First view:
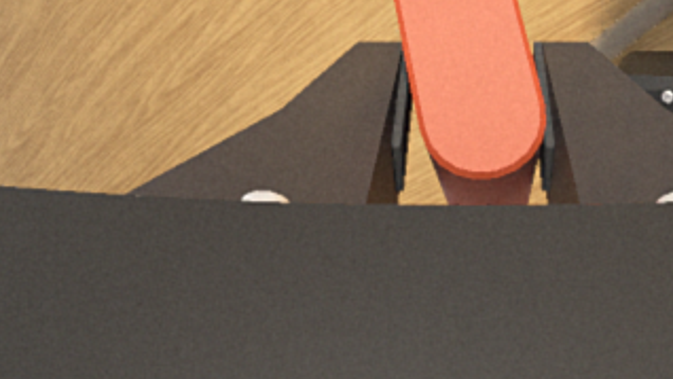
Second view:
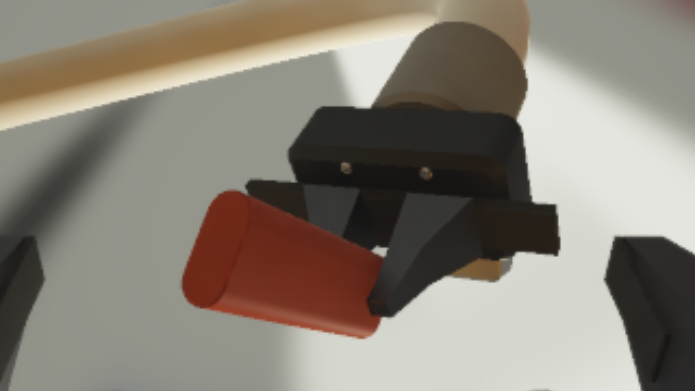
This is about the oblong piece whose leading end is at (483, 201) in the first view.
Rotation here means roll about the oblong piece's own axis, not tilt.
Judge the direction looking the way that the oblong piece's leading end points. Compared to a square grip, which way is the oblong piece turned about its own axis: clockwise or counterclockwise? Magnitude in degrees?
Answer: Counterclockwise, 12°
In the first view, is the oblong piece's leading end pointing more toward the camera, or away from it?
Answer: Away
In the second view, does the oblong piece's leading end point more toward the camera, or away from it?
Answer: Toward
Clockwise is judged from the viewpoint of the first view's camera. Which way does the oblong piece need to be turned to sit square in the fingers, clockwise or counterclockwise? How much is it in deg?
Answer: Clockwise, 12°
